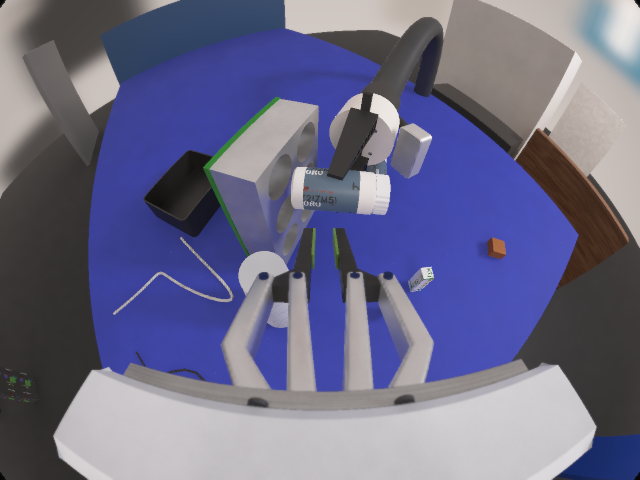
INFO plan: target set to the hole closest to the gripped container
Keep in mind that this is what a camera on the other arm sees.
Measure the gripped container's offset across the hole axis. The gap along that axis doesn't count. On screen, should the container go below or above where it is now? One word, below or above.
above
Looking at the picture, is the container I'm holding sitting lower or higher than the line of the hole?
lower
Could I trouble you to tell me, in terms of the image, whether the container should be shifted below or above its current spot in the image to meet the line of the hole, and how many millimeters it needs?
Above, 5 mm
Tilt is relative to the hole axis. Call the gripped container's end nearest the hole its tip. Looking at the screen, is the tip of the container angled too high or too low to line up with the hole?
Too low
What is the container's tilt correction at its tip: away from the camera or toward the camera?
The tip needs 9° away from the camera.
